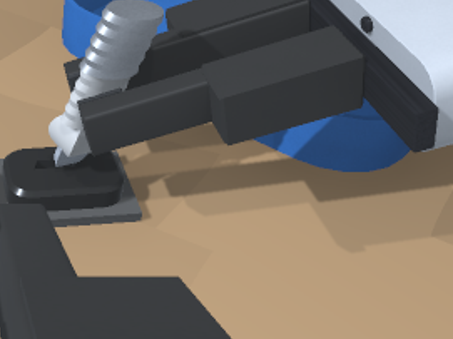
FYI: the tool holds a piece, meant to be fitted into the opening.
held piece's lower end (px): (66, 162)
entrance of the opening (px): (55, 163)
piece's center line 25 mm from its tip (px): (91, 107)
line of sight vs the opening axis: 52 degrees
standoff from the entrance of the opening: 1.9 mm
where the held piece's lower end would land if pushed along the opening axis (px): (65, 166)
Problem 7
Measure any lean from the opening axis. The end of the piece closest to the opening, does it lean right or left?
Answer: It leans left.
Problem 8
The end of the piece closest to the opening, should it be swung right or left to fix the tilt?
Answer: It should be swung right.
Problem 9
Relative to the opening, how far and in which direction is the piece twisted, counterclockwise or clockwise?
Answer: It's twisted 27° counterclockwise.
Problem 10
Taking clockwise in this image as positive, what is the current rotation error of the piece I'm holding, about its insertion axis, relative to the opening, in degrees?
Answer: -27°
